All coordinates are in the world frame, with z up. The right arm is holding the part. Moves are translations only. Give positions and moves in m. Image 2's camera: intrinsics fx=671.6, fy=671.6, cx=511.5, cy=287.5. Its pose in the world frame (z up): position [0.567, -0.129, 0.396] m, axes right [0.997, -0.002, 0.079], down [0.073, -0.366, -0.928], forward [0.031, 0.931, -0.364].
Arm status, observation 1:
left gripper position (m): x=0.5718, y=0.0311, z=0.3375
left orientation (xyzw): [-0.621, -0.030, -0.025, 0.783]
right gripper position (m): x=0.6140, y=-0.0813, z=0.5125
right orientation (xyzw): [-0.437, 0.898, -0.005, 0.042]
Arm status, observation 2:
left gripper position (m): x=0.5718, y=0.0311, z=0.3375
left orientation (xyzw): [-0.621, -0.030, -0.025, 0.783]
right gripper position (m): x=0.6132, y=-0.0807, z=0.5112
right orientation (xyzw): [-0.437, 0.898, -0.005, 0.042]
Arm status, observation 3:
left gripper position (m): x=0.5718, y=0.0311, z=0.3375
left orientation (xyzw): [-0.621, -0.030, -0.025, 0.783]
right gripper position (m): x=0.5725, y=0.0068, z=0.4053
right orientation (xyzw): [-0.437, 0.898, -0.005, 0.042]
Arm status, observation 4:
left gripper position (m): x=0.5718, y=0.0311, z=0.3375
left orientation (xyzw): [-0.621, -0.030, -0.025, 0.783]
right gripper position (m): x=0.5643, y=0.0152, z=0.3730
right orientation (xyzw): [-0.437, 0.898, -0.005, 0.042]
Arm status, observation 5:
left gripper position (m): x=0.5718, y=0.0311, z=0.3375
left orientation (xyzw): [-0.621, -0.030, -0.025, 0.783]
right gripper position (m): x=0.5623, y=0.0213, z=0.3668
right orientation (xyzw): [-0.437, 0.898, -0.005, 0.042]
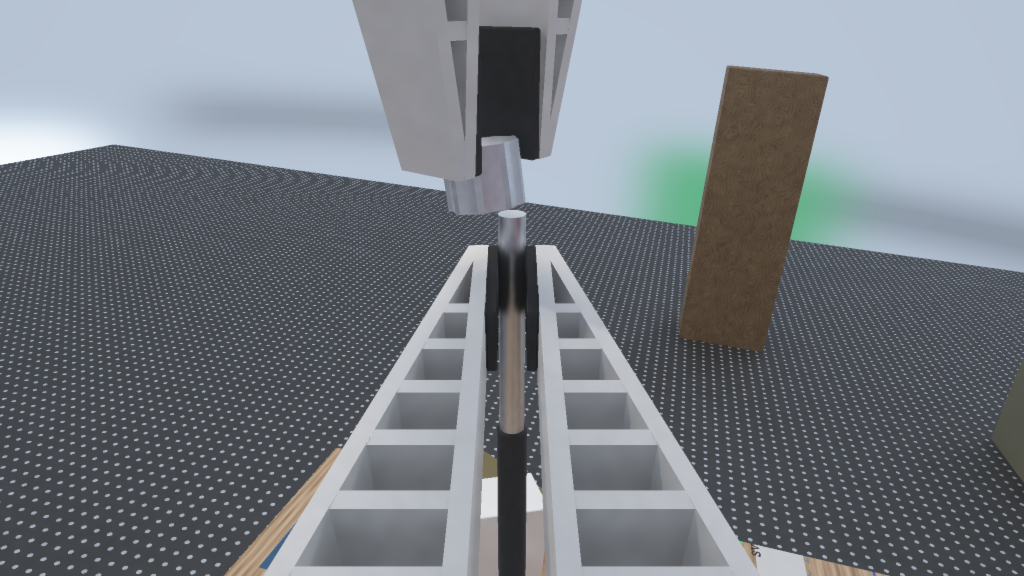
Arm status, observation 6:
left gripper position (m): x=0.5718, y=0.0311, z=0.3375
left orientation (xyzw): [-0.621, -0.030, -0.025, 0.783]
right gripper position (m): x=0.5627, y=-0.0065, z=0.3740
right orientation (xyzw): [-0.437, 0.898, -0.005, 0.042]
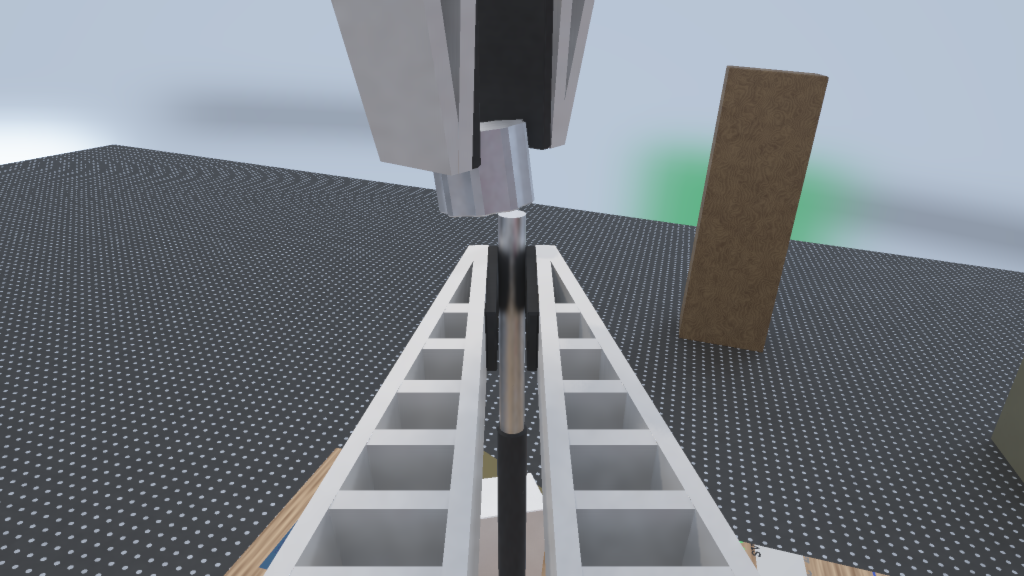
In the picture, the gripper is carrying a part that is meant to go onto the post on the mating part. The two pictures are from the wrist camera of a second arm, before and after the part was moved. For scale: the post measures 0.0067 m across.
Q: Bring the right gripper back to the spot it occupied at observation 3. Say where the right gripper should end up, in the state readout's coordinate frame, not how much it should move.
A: x=0.5725, y=0.0068, z=0.4053

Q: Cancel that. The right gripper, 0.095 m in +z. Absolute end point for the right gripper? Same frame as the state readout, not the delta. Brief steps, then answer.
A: Now at x=0.5627, y=-0.0065, z=0.3740
Move by x=0.0000, y=0.0000, z=0.0950
x: 0.5627 + 0.0000 = 0.5627
y: -0.0065 + 0.0000 = -0.0065
z: 0.3740 + 0.0950 = 0.4690
Final answer: x=0.5627, y=-0.0065, z=0.4690

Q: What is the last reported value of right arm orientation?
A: [-0.437, 0.898, -0.005, 0.042]
